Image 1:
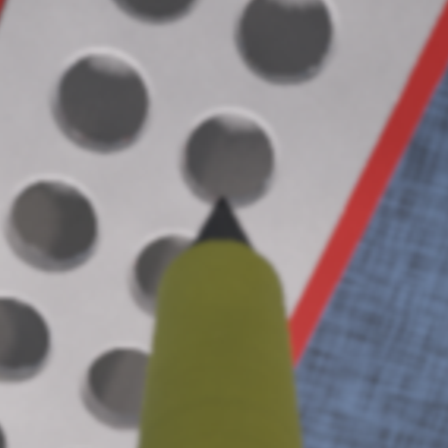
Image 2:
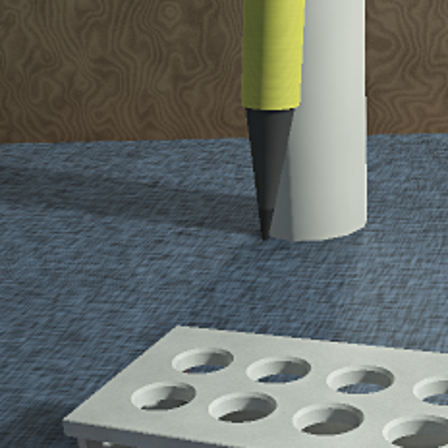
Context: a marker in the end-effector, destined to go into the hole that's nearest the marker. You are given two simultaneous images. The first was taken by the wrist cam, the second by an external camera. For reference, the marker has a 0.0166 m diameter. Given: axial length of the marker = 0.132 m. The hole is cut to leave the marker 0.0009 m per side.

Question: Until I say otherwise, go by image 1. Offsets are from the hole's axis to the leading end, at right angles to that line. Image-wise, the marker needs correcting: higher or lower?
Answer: Lower
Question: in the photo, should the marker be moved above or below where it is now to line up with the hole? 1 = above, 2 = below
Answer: 2
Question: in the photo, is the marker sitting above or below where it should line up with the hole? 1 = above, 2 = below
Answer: 1
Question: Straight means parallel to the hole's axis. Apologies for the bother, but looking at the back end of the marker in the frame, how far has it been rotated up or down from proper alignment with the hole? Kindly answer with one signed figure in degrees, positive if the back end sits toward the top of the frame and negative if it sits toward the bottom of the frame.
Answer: -6°
